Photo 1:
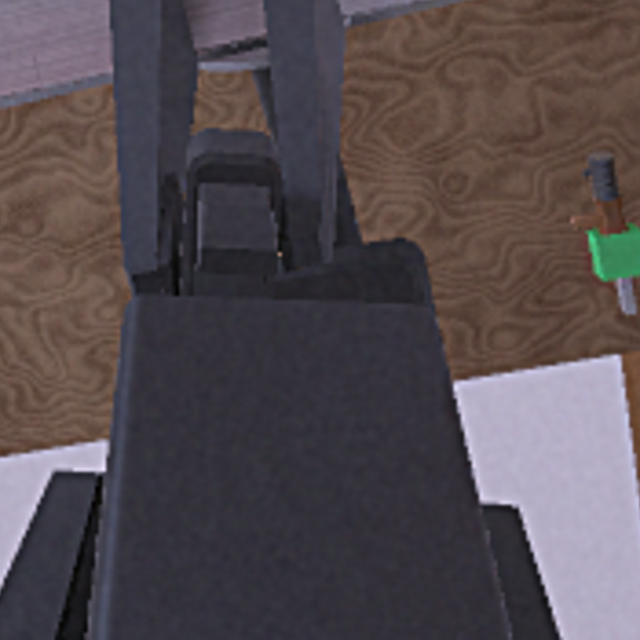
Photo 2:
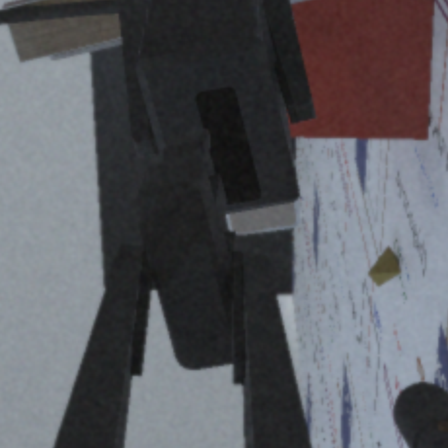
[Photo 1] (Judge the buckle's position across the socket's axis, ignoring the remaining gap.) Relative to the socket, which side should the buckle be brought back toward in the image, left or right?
Right
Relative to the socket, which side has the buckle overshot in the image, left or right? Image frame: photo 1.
Left
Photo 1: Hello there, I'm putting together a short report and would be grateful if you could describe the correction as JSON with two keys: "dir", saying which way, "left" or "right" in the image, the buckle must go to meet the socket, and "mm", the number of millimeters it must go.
{"dir": "right", "mm": 5.1}
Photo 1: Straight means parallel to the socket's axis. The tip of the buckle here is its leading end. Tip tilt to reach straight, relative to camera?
10° away from the camera.
